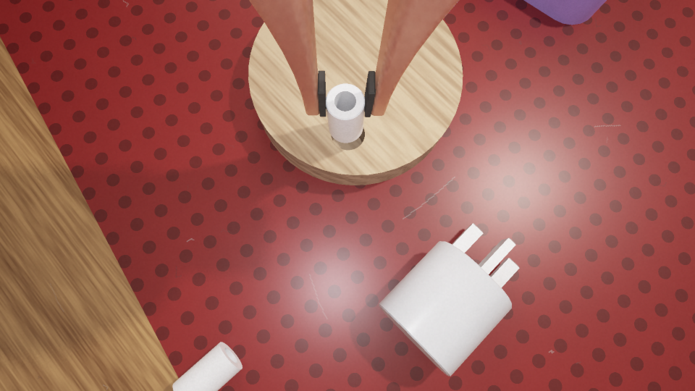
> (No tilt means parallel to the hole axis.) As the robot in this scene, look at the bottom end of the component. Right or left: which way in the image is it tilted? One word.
right

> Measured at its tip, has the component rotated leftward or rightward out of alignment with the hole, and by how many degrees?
Rightward, 2.1°

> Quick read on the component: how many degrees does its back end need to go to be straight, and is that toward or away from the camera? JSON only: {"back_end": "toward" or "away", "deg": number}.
{"back_end": "toward", "deg": 1.7}

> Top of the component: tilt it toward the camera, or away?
Toward

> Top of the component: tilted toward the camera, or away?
Away

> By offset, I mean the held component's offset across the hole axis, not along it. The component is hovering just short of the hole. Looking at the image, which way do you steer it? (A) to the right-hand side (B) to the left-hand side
A
